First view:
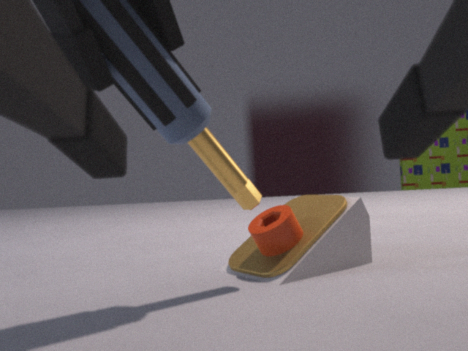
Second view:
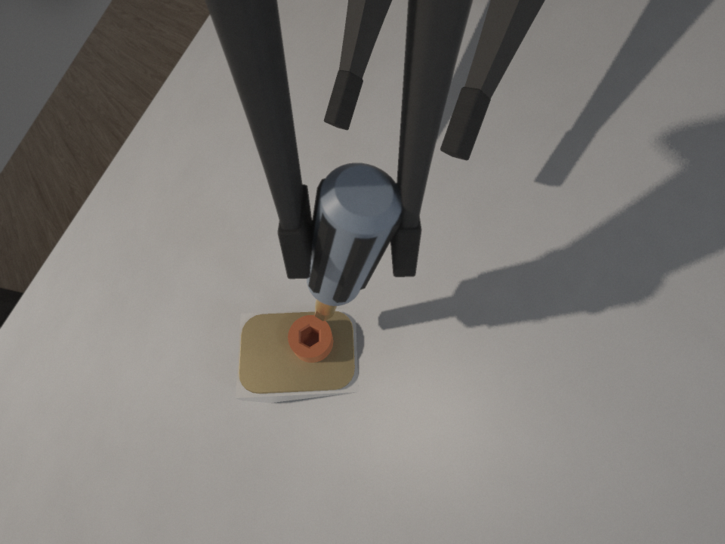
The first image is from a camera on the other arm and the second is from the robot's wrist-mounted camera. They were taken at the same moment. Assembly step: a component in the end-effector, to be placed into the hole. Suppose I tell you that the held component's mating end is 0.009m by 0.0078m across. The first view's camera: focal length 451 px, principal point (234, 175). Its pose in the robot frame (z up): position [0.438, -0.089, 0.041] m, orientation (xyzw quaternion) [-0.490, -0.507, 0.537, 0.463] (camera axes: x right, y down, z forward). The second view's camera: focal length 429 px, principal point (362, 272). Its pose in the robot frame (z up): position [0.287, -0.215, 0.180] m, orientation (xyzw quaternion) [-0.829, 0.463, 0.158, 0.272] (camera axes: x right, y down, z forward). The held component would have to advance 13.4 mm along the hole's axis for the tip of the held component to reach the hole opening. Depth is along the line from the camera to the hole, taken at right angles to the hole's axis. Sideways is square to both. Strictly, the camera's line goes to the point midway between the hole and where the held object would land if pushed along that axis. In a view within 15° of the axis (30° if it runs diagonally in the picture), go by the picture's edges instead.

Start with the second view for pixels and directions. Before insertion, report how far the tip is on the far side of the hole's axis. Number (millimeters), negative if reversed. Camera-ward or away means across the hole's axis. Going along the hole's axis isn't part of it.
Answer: +4.1
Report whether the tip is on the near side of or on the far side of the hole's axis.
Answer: Far side
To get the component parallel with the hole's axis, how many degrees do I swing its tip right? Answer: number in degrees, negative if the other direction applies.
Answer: +10
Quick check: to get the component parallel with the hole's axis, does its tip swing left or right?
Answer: Right
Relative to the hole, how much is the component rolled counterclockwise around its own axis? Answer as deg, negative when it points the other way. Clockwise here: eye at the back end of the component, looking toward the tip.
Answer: -2
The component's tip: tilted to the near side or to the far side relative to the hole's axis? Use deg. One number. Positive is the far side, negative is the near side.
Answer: +4
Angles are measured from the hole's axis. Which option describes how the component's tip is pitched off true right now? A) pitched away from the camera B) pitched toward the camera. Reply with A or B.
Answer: A
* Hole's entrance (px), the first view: (269, 218)
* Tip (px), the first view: (253, 203)
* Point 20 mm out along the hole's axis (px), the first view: (247, 179)
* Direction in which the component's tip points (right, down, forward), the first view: [0.59, 0.72, 0.37]
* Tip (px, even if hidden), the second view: (323, 312)
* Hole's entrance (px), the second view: (309, 336)
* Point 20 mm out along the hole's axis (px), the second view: (304, 324)
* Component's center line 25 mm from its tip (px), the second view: (329, 293)
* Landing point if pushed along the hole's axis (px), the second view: (326, 320)
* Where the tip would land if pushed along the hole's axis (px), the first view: (268, 230)
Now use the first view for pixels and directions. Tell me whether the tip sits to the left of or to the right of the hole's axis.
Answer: Left
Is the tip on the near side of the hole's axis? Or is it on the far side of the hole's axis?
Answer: Near side
